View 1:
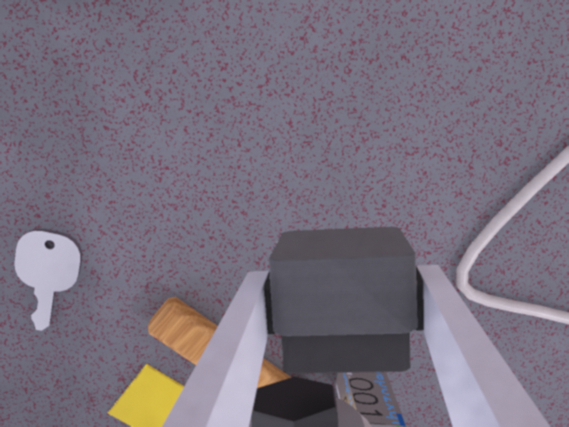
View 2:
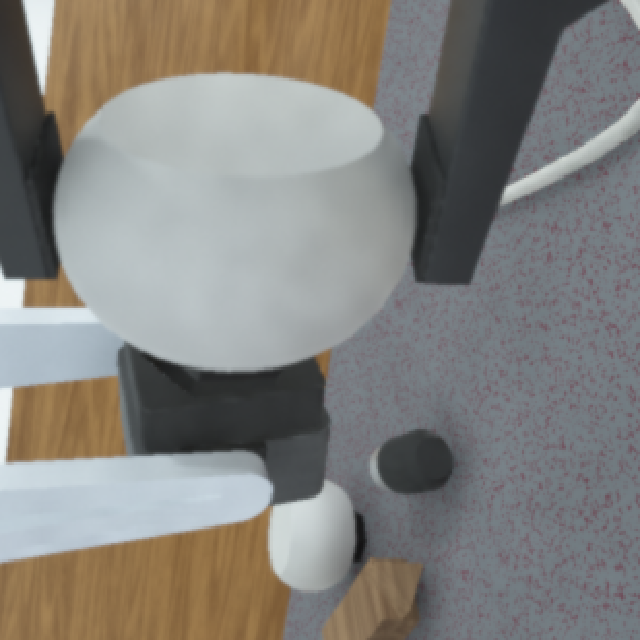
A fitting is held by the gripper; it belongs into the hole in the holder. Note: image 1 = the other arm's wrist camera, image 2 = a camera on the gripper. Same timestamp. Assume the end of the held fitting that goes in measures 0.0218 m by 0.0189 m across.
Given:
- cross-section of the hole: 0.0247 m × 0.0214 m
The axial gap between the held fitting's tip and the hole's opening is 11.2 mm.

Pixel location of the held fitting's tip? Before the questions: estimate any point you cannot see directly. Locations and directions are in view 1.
(294, 397)
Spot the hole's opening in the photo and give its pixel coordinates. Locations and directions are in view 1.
(345, 346)
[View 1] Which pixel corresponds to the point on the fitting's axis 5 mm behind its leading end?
(295, 417)
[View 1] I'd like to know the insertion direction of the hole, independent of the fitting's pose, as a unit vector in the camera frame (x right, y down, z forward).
[-0.06, -0.99, -0.15]
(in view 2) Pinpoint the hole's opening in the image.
(219, 345)
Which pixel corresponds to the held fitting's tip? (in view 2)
(227, 338)
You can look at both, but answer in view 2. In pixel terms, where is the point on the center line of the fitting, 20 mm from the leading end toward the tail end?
(235, 219)
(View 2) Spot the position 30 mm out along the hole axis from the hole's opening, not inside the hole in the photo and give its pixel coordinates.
(221, 183)
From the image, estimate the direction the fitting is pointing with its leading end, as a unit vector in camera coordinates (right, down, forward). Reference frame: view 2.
[-0.05, 0.86, 0.51]
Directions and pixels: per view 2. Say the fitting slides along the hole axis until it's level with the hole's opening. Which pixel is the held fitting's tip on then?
(226, 396)
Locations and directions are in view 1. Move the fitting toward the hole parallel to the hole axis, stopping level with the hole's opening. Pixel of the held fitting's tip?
(291, 350)
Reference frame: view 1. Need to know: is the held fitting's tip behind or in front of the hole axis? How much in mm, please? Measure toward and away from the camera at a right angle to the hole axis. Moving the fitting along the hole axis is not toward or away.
1 mm in front
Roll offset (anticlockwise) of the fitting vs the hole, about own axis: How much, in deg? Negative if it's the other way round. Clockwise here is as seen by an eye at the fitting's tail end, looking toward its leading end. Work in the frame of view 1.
-3
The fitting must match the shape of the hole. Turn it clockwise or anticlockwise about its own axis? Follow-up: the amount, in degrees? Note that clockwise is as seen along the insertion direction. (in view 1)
3° anticlockwise
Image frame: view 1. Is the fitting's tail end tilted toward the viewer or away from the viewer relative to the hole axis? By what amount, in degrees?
2° away
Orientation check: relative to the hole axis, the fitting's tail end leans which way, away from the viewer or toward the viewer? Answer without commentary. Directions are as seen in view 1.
Away
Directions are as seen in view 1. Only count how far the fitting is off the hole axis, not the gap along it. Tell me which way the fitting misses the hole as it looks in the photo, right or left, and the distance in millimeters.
Left, 12 millimeters
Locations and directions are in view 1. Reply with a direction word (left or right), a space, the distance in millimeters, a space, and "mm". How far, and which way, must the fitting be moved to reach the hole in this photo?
right 12 mm
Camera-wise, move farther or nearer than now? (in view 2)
Farther
